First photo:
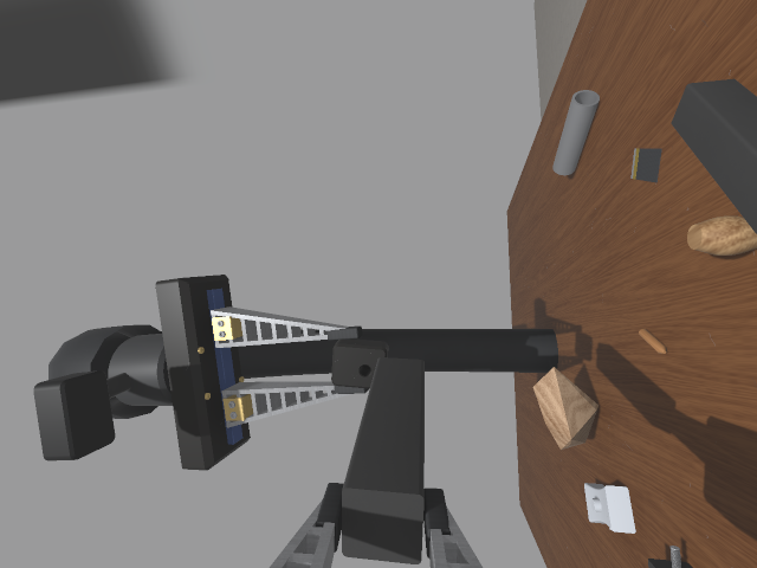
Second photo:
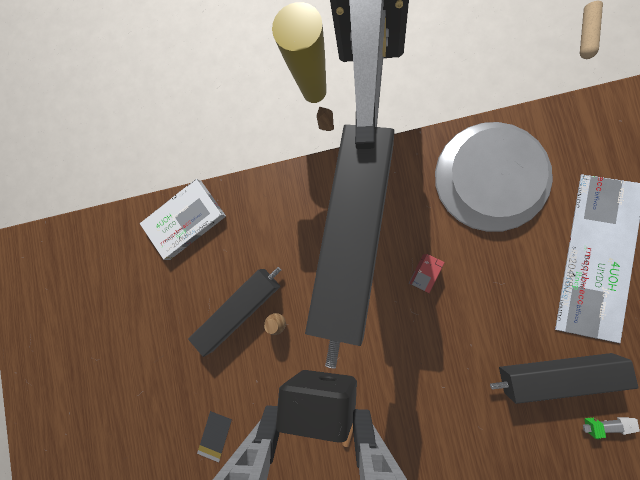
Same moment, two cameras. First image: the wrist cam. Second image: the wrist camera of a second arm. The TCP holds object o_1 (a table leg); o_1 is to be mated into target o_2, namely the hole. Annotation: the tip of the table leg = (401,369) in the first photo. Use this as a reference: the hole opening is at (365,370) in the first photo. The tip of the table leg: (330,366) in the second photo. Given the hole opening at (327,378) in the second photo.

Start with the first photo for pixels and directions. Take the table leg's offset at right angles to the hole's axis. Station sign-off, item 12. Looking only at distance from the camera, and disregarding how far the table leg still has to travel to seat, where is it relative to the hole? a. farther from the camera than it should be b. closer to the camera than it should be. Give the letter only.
b
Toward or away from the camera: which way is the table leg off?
Toward the camera
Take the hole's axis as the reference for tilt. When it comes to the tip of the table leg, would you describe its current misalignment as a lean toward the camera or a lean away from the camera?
Toward
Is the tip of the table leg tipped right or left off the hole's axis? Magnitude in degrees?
Right, 1 deg
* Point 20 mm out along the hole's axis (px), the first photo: (361,381)
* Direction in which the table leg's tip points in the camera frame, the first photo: [0.11, -0.20, 0.97]
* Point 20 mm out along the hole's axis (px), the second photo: (330,332)
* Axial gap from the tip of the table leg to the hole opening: 1 mm
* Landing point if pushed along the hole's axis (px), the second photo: (330,368)
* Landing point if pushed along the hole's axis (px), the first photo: (401,369)
